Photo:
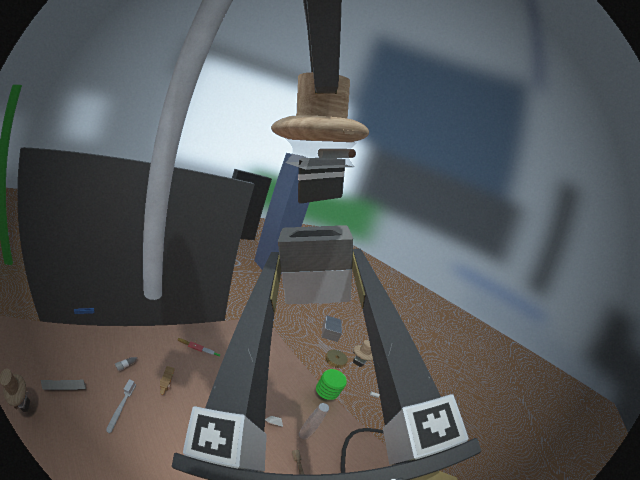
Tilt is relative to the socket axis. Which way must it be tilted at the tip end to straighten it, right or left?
right
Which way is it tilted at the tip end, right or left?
left
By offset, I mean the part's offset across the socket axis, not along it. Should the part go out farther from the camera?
Yes
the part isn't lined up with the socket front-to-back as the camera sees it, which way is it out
forward, toward the camera
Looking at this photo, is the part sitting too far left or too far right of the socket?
It's sitting too far right.
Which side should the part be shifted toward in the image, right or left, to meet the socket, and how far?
Left, 2.2 mm
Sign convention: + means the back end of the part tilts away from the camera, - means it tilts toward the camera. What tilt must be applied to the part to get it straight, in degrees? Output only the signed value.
+5
